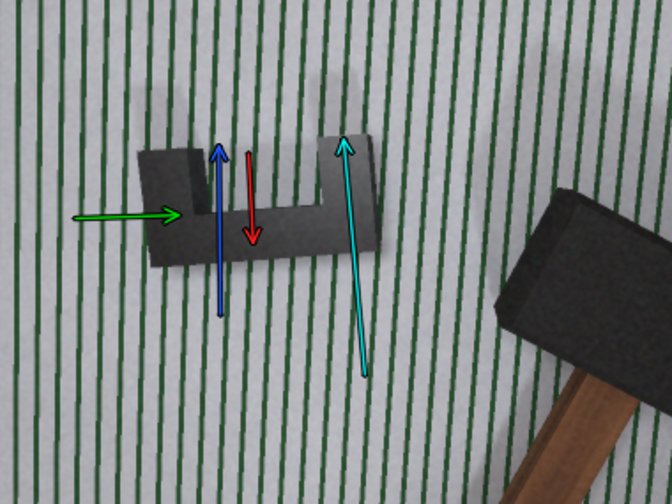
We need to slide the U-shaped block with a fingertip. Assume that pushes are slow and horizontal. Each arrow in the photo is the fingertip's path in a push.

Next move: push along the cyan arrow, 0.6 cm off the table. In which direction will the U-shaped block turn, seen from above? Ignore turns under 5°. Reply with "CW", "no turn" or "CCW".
CCW
